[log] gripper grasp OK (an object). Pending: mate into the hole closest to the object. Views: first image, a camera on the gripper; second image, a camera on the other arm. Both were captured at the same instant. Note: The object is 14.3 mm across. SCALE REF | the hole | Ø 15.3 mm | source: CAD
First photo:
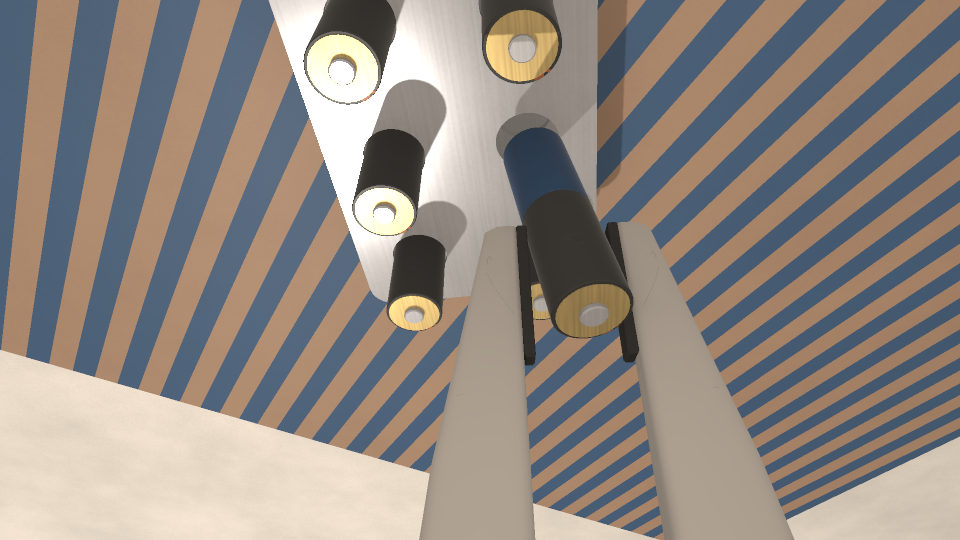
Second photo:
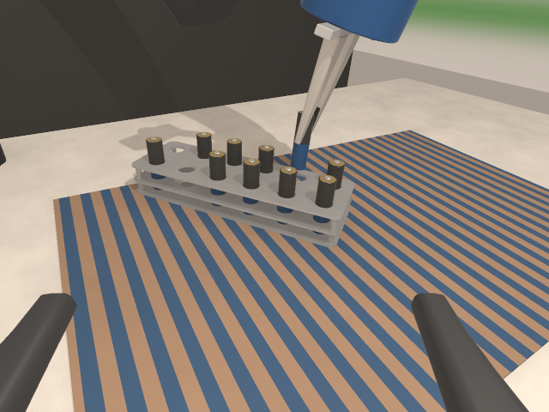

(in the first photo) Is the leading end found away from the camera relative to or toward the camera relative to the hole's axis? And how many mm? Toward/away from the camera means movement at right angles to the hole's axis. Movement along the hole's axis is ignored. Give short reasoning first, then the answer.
The first photo: leading end at (533, 154), hole at (527, 141)
The second photo: leading end at (297, 167), hole at (298, 177)
Let g be the gap along the axis, d the offset away from the first photo's camera, and s the offset to the right in the first photo
s ≈ 1.1 mm
In the first photo it looks 3.1 mm out along the axis: 0.52 g + 0.86 d - 0.01 s = 3.1
In the second photo it looks 8.4 mm out along the axis: 0.88 g - 0.1 d + 0.46 s = 8.4
Solving: g = 8.8 mm, d = -1.7 mm
=> Toward, 1.7 mm

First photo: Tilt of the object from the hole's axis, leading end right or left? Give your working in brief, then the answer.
Leading end at (533, 154)
50 mm back along its center line: (592, 312)
If it were straight, that would be at (555, 314)
The difference has a component of 38.0 px right
At about 5.99 px/mm, that's 38.0 / 5.99 = 6.3 mm
Its back end leans asin(6.3 / 50) = 7° that way, so its leading end points left
=> Left
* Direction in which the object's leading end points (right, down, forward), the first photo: [-0.14, -0.67, 0.73]
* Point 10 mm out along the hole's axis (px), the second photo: (299, 167)
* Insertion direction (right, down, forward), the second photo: [-0.06, 0.84, 0.54]
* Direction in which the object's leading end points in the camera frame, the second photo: [-0.12, 0.89, 0.44]
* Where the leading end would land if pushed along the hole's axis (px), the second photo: (296, 176)
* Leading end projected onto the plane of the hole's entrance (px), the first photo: (531, 134)
